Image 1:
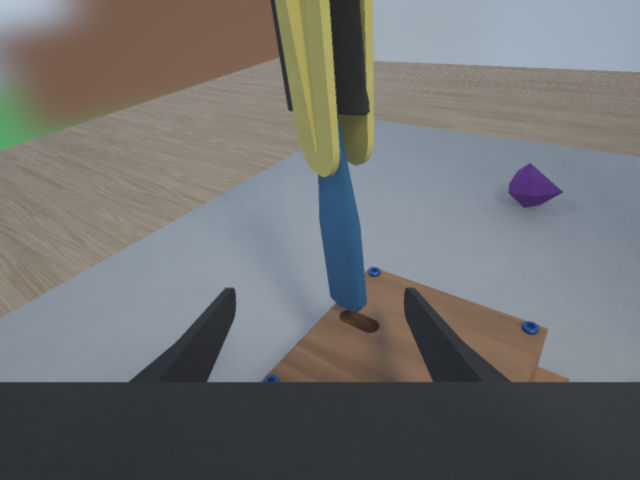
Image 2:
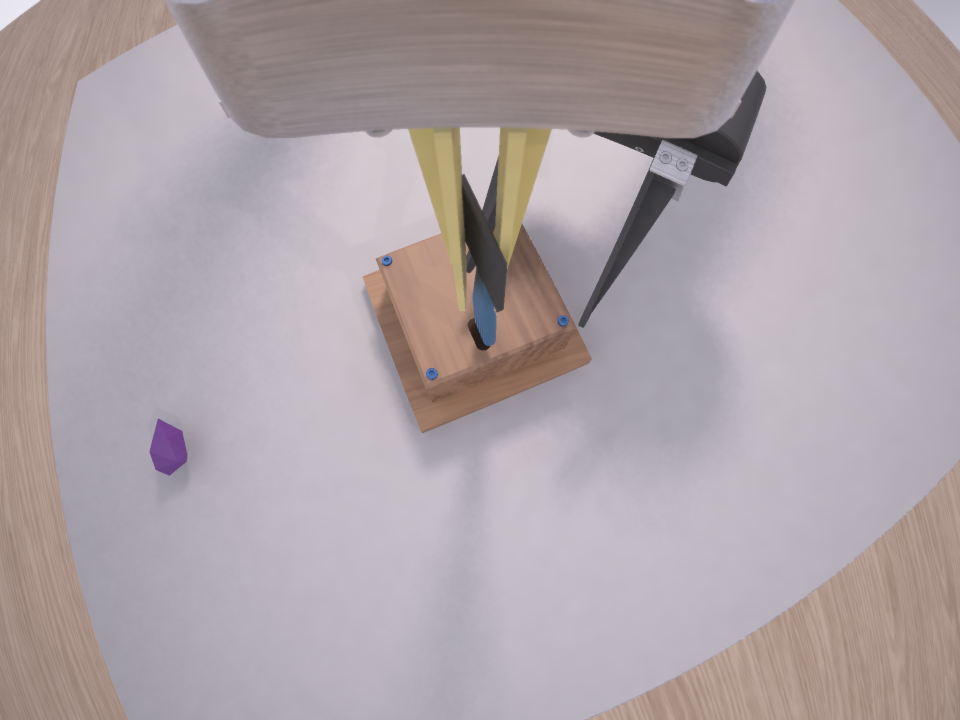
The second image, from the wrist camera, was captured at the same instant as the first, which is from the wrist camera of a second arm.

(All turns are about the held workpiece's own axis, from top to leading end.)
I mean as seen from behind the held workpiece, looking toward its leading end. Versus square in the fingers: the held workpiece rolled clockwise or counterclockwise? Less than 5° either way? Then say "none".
counterclockwise

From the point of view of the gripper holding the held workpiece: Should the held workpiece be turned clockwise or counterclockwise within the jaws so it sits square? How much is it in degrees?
22° clockwise

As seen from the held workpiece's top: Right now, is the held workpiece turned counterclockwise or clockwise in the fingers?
counterclockwise
